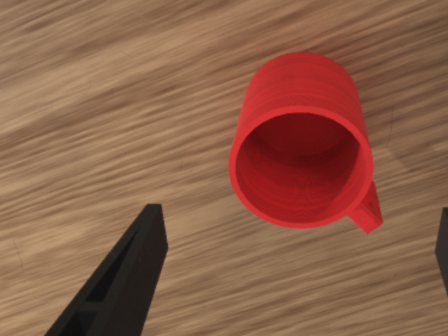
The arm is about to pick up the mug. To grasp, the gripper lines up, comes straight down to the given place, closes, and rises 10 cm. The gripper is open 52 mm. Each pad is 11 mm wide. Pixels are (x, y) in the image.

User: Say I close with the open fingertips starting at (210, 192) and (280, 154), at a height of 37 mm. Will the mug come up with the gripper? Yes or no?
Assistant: Yes
